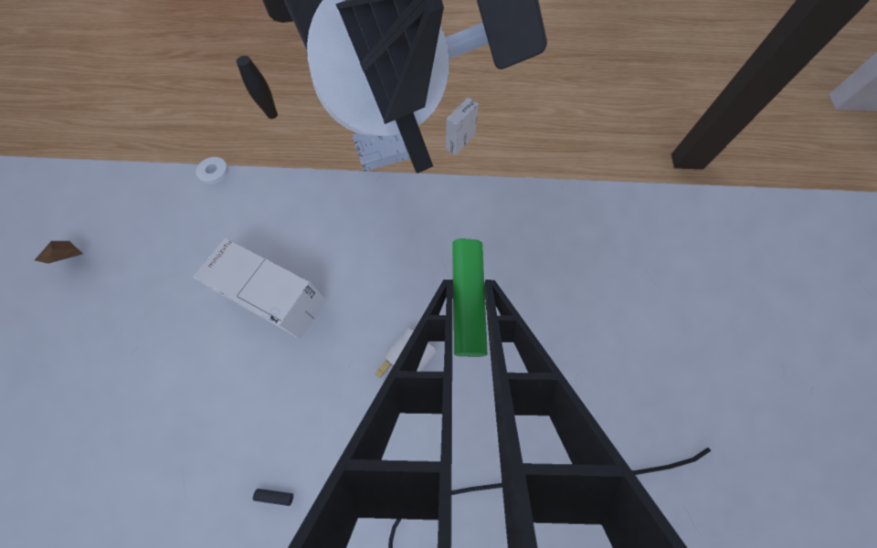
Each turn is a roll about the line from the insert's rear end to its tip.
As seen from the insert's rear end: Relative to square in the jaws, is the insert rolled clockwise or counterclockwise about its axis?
clockwise
